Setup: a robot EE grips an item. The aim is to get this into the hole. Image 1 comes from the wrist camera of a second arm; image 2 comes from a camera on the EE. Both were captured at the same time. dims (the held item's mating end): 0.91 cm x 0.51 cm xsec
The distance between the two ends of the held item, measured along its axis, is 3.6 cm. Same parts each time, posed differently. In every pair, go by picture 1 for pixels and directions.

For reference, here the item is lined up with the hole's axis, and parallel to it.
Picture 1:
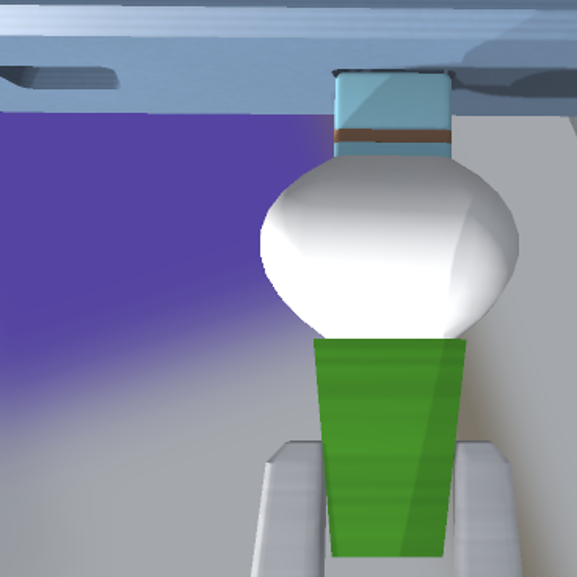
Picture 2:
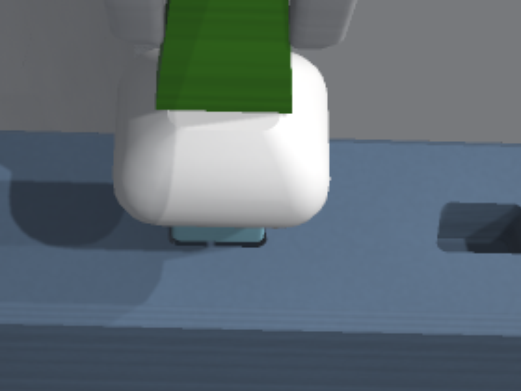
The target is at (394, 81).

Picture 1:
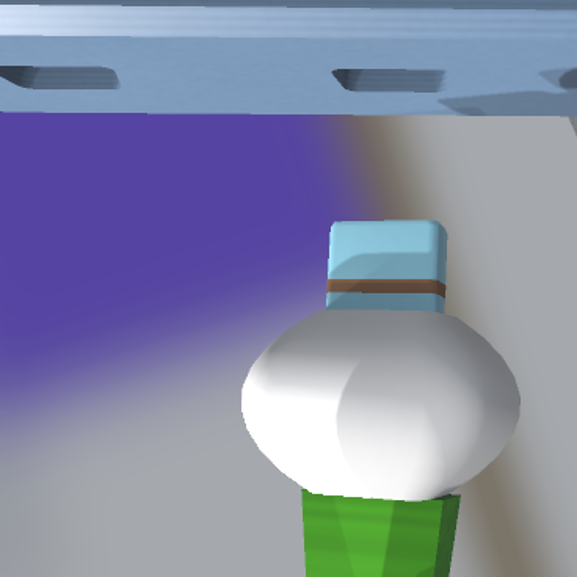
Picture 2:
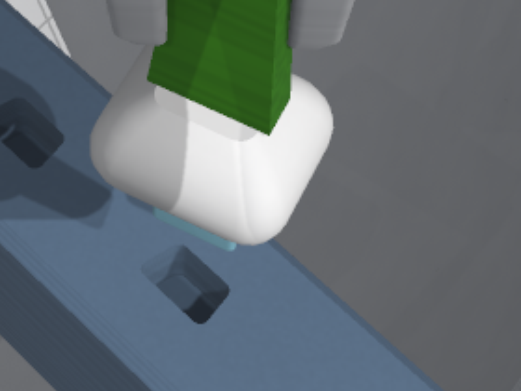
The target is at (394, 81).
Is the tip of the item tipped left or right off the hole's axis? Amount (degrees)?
2 deg right
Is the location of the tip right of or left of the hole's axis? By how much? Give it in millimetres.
0 mm
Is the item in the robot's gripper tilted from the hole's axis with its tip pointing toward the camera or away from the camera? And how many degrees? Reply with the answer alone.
1 deg toward
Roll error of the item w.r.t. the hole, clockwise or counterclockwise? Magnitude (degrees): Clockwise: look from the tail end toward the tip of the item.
20 deg counterclockwise

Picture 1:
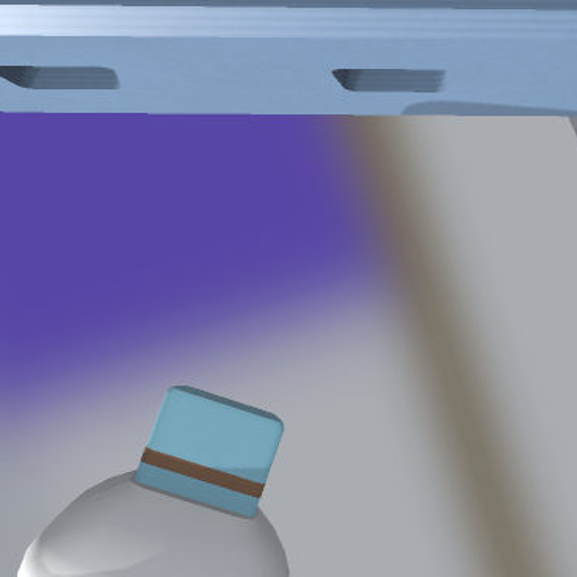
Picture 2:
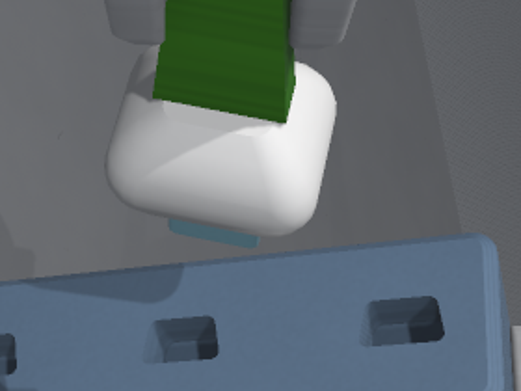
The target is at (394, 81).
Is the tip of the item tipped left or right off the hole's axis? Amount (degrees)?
18 deg right
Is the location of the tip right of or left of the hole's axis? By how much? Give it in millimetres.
12 mm left
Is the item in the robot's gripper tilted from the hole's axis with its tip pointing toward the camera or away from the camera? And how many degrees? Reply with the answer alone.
5 deg toward
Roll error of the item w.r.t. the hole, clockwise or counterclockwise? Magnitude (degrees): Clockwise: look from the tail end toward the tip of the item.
10 deg clockwise
